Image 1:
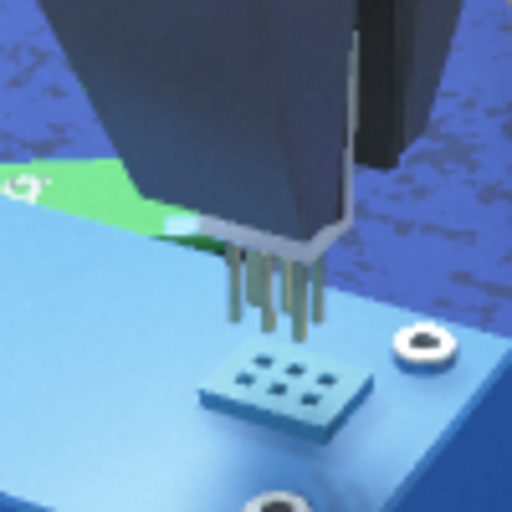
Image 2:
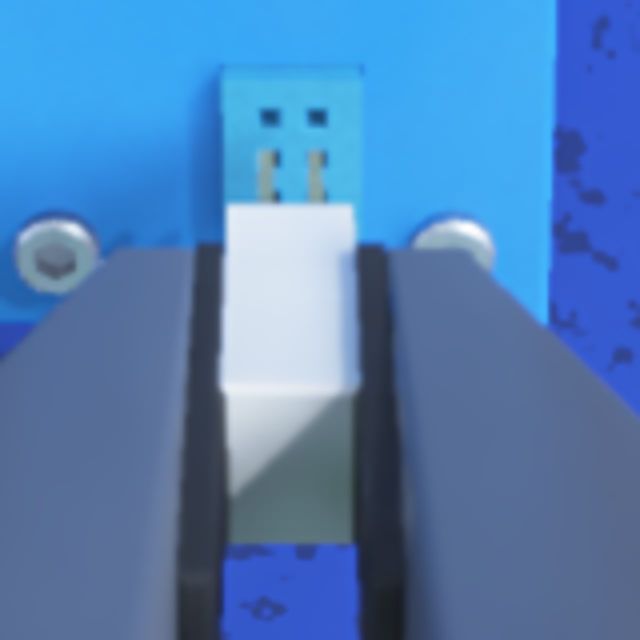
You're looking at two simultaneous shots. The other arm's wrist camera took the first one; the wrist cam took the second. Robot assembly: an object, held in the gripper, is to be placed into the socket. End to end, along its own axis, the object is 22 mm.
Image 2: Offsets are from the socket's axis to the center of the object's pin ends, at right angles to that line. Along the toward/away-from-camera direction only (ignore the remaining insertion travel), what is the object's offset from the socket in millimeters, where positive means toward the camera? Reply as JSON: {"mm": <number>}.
{"mm": 0.7}
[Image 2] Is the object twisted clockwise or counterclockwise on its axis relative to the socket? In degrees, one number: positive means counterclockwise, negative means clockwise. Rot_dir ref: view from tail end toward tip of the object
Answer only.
-1
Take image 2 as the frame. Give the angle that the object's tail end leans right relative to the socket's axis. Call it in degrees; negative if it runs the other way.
1
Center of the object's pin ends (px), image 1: (277, 321)
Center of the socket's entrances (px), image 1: (286, 379)
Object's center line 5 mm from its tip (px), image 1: (276, 259)
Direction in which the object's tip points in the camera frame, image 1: [-0.01, 0.81, 0.59]
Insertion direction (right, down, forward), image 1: [-0.01, 0.80, 0.61]
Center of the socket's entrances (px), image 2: (292, 160)
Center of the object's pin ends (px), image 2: (290, 197)
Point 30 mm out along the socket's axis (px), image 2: (280, 535)
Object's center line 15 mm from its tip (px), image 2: (290, 374)
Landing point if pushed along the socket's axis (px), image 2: (292, 149)
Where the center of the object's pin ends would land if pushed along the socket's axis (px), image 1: (278, 376)
